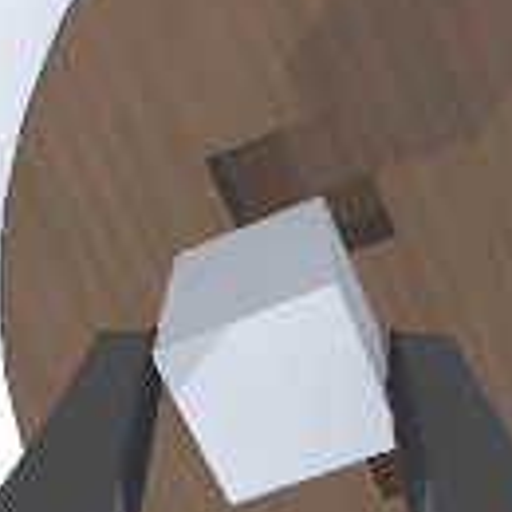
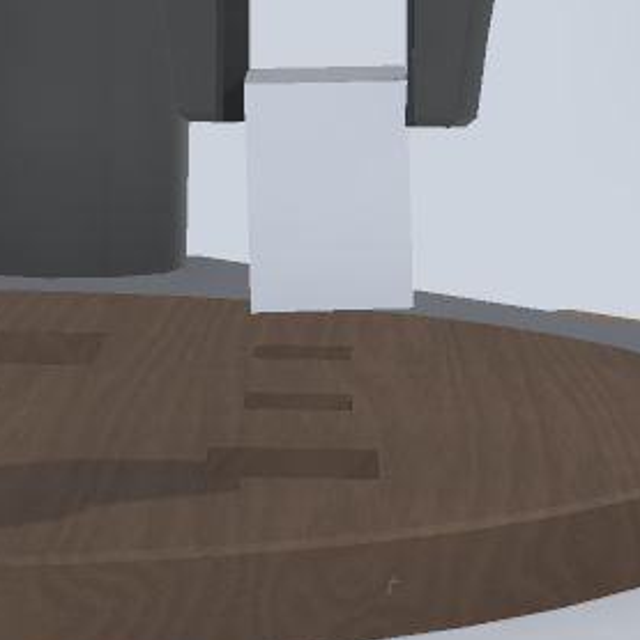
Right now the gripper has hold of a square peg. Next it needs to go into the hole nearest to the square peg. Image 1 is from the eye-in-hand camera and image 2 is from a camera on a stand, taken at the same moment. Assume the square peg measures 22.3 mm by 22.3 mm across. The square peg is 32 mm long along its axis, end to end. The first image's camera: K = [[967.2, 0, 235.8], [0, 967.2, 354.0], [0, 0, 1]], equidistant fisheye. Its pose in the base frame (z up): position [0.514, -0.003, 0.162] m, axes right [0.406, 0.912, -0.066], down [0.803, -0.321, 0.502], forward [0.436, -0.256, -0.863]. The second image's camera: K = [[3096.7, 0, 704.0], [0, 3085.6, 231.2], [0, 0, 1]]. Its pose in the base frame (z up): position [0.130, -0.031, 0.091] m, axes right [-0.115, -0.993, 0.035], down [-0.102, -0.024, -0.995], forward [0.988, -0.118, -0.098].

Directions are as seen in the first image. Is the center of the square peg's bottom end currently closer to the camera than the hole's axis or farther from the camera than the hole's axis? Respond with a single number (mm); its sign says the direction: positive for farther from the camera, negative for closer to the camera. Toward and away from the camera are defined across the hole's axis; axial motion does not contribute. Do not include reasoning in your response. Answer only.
+5.9
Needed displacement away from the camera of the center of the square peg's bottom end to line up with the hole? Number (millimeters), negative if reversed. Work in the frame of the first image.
-5.9
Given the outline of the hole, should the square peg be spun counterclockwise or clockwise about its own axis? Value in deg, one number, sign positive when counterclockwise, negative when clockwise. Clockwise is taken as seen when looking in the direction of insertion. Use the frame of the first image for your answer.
0
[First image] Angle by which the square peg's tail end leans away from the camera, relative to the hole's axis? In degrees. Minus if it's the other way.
-4
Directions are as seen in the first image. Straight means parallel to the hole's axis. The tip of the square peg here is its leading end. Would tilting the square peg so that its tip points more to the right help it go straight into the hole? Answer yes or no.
yes
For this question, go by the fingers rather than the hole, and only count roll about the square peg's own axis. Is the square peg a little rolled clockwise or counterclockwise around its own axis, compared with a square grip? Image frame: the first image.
counterclockwise
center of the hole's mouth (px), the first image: (301, 197)
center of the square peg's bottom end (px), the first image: (279, 292)
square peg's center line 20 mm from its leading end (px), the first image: (279, 355)
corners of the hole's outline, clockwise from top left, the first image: (203, 159), (343, 104), (396, 235), (263, 284)
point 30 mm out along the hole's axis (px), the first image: (300, 276)
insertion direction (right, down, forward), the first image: [0.07, -0.50, 0.86]
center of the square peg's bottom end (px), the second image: (332, 296)
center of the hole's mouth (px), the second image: (292, 462)
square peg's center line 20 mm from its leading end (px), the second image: (328, 157)
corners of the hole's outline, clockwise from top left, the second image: (209, 446), (377, 449), (379, 479), (201, 476)
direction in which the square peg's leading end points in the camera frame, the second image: [0.01, 0.99, 0.15]
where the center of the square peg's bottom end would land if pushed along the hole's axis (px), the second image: (328, 458)
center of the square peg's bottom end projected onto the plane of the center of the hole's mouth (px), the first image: (283, 230)
